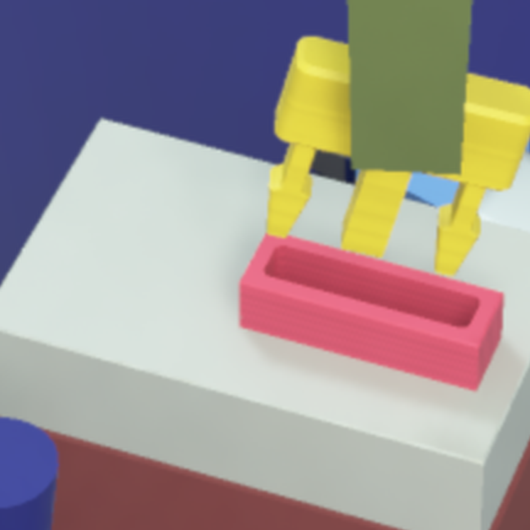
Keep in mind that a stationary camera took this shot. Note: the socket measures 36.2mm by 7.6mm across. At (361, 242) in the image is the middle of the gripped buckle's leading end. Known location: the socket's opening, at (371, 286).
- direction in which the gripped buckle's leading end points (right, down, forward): [-0.27, 0.77, 0.57]
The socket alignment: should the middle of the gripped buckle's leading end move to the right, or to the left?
right
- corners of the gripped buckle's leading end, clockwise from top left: (268, 207), (456, 251), (454, 277), (265, 233)
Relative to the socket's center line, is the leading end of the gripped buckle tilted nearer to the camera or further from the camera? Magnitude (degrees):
nearer, 5°
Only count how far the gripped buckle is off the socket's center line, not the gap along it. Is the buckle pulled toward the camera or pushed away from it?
pulled
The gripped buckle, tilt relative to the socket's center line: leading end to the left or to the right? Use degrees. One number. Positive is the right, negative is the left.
-14
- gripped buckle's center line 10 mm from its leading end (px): (377, 196)
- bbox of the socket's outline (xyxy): [260, 243, 482, 330]
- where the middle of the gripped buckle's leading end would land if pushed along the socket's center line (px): (360, 309)
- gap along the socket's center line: 0.0155 m
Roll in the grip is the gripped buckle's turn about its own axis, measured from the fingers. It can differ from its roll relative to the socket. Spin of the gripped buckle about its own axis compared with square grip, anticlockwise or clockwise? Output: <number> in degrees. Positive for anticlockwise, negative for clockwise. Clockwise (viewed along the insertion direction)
-1
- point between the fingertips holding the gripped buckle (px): (409, 126)
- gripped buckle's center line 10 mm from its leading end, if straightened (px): (362, 198)
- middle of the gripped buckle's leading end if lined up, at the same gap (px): (373, 219)
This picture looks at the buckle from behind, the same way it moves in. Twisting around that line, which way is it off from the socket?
Counterclockwise.
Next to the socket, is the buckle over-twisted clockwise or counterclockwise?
counterclockwise
